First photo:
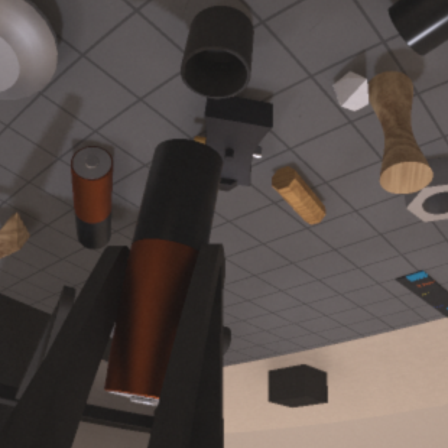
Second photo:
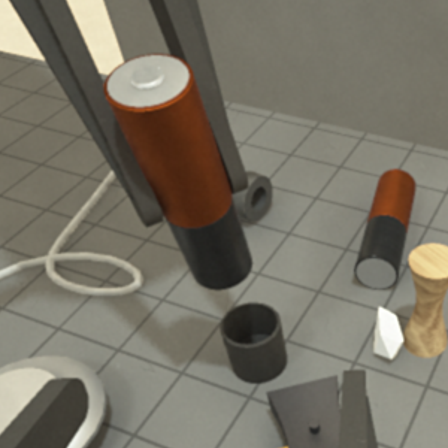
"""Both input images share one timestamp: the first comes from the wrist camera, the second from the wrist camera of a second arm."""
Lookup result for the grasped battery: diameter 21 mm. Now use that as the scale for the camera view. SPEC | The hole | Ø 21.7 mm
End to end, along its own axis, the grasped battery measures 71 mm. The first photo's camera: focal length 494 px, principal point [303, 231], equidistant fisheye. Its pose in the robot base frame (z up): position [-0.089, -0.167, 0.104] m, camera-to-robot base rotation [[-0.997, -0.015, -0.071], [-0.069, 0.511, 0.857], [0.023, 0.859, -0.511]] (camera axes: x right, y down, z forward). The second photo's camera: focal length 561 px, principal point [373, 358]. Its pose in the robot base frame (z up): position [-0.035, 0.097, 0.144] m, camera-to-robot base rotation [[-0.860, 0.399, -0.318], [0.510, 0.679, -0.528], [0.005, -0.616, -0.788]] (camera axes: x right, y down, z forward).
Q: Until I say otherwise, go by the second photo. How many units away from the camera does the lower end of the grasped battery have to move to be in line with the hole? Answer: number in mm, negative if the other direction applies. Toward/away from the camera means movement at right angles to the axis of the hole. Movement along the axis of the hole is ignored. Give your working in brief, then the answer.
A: The second photo: tip at [222, 266], hole at [250, 323]
The first photo: tip at [188, 157], hole at [215, 74]
Let g be the gap along the axis, d the offset away from the second photo's camera, and s the offset to the right in the second photo
s ≈ -4.4 mm
In the second photo it looks 21.3 mm out along the axis: 0.68 g + 0.73 d + 0.01 s = 21.3
In the first photo it looks 25.4 mm out along the axis: 0.66 g - 0.75 d + 0.03 s = 25.4
Solving: g = 34.9 mm, d = -3.3 mm
So: 3.3
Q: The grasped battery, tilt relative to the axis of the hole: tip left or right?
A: Right
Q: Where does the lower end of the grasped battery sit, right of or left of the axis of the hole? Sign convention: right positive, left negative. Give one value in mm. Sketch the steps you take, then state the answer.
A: Tip at [222, 266], hole at [250, 323]
Gap along the axis ≈ 34.8 mm
Pushed straight in, it lands at [240, 332]
Its miss has a component of 11.3 px left
Scale that way ≈ 2.58 px/mm
Offset = 11.3 / 2.58 = 4.4 mm
So: -4.4
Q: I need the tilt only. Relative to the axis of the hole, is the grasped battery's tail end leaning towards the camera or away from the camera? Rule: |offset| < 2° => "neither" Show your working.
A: If it were straight, the grasped battery would be seen about 49° from end-on
It's seen about 41° from end-on
Its tail end leans 49 - 41 = 8° towards the camera, so its tip points away from the camera
So: Towards
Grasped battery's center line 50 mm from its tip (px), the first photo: [156, 322]
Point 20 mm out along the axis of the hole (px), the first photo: [209, 116]
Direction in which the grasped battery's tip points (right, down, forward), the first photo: [0.08, -0.91, 0.40]
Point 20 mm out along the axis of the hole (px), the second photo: [241, 287]
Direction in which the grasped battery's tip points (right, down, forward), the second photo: [0.01, 0.48, 0.88]
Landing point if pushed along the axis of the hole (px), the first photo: [201, 79]
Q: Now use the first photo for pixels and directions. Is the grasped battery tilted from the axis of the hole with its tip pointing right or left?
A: Right
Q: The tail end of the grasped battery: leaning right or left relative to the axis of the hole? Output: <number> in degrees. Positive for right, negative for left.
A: -4
